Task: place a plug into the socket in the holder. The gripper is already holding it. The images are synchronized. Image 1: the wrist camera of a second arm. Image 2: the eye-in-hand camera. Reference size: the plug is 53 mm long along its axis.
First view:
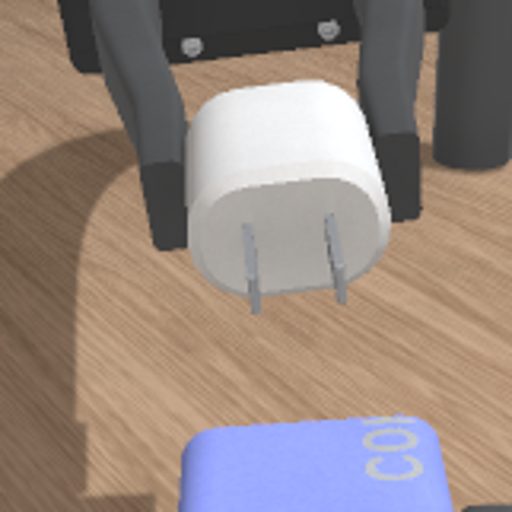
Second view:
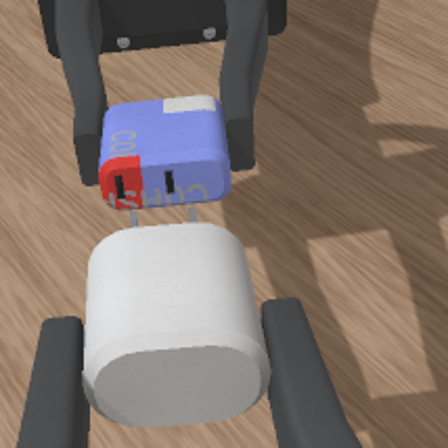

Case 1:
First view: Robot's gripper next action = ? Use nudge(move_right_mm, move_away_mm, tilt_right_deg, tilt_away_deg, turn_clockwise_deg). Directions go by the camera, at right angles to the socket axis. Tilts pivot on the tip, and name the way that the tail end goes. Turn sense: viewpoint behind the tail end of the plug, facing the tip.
nudge(5.3, 8.6, 2, 1, -2)
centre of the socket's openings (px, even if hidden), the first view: (350, 456)
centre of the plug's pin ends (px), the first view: (297, 290)
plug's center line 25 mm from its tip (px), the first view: (286, 213)
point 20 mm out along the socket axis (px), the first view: (341, 375)
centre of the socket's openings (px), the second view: (144, 184)
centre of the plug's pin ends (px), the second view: (163, 220)
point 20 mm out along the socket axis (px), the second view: (143, 229)
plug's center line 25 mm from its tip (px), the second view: (169, 289)
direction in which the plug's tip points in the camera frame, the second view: [-0.06, -0.64, 0.77]
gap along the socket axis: 3.02 cm
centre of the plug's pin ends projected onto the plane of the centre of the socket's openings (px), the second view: (162, 152)
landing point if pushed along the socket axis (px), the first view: (304, 405)
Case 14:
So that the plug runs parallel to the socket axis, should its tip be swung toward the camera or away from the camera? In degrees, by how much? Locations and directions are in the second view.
1° toward
